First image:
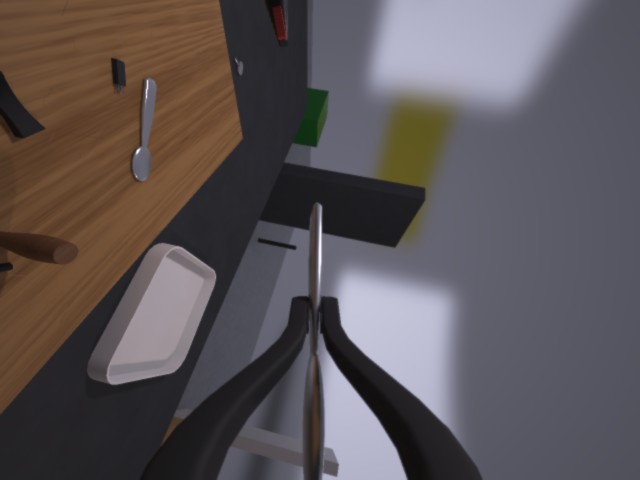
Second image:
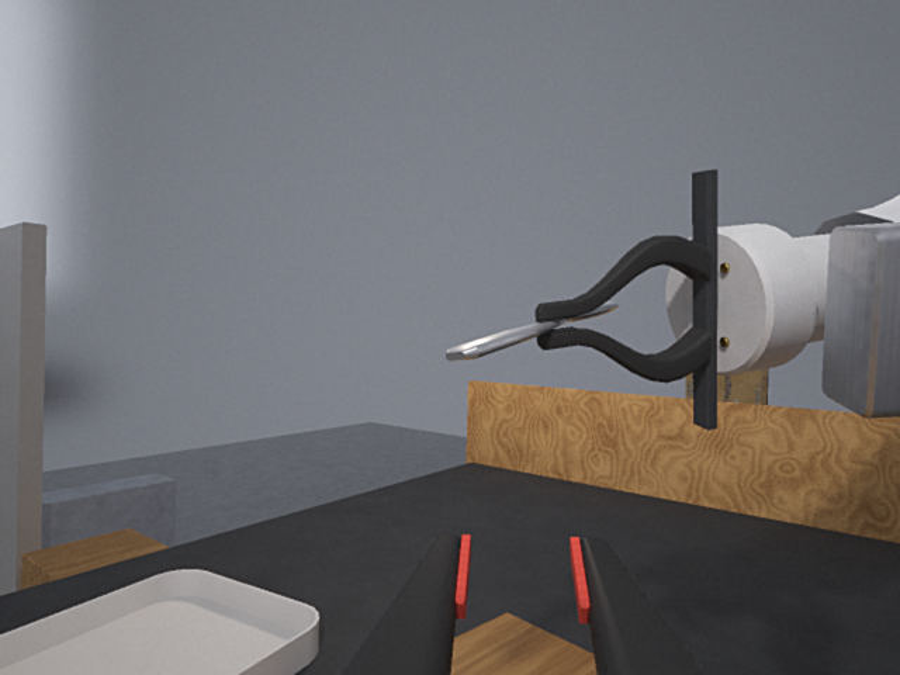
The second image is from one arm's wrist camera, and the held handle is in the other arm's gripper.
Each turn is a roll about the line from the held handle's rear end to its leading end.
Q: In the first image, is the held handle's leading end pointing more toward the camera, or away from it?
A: Away

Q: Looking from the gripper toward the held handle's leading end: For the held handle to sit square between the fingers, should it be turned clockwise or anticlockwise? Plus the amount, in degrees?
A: 10° anticlockwise
